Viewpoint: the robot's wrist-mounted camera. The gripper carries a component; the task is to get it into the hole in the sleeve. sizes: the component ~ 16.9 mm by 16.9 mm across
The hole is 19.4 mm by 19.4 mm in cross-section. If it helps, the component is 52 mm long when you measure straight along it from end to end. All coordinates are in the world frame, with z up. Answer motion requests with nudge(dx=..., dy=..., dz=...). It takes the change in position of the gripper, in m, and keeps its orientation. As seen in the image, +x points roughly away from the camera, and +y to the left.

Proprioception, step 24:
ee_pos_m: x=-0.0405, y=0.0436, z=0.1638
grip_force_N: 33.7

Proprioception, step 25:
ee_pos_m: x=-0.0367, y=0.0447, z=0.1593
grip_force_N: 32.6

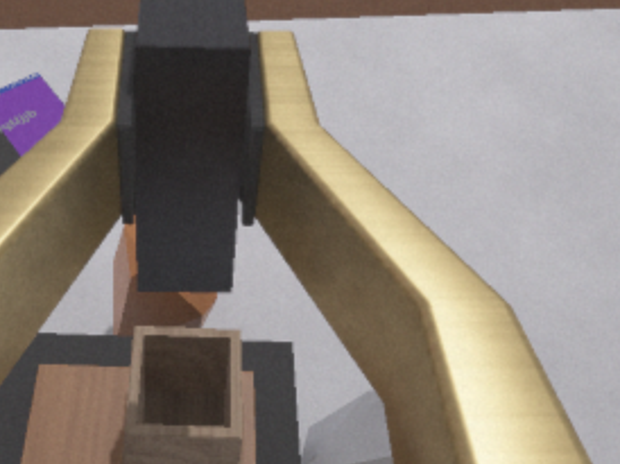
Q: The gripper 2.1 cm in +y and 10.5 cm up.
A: nudge(dx=0.0000, dy=0.0210, dz=0.1050)
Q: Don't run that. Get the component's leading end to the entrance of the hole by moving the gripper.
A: nudge(dx=-0.0038, dy=-0.0007, dz=-0.0392)
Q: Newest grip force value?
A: 32.6 N
